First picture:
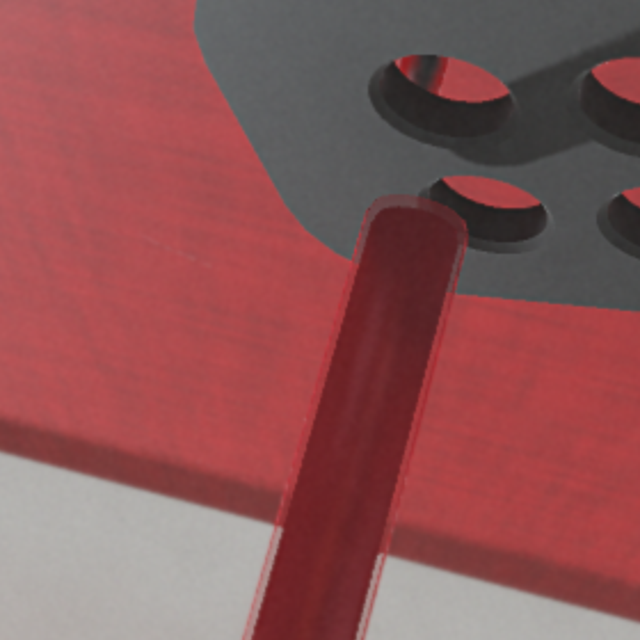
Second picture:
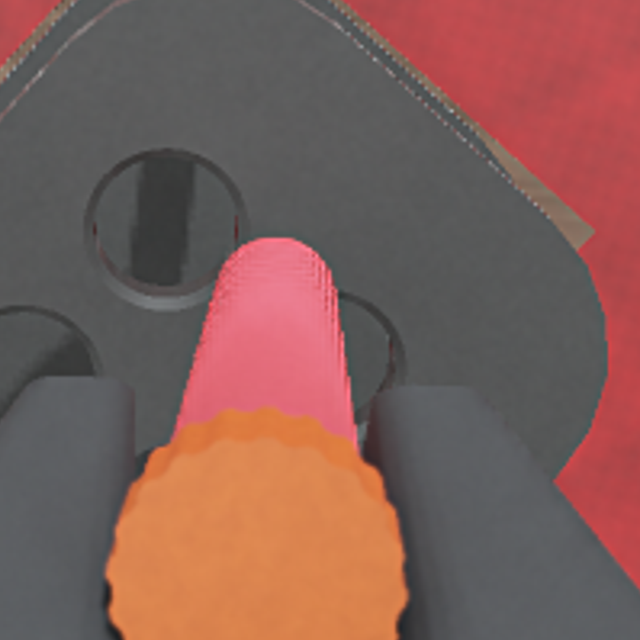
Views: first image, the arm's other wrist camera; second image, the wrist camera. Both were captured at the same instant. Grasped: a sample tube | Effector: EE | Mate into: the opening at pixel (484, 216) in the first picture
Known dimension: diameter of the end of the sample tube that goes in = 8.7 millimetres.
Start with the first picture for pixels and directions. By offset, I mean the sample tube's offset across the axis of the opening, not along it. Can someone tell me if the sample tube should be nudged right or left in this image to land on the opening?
It should be nudged right.
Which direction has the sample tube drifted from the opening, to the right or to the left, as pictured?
It has drifted to the left.
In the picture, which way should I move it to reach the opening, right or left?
right
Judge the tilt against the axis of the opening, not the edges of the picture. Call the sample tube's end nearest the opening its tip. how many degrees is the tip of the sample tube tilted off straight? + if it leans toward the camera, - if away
+7°
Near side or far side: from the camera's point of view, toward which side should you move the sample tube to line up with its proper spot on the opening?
Far side
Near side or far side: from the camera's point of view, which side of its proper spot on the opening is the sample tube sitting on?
Near side
